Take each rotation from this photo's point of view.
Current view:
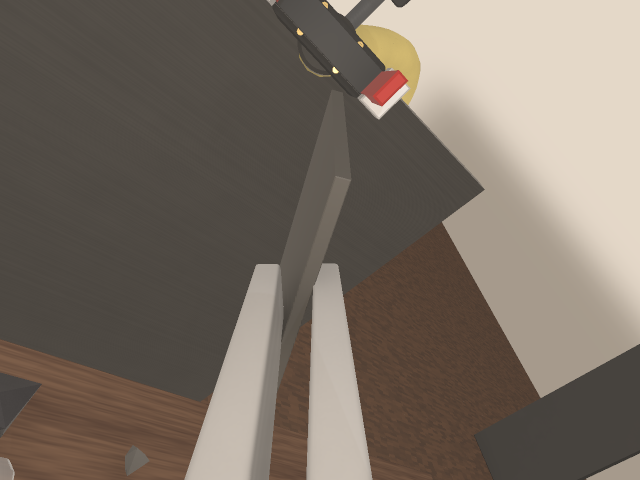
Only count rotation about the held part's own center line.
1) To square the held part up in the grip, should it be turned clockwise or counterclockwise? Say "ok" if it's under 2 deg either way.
counterclockwise

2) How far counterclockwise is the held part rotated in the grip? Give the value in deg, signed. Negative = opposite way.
-17
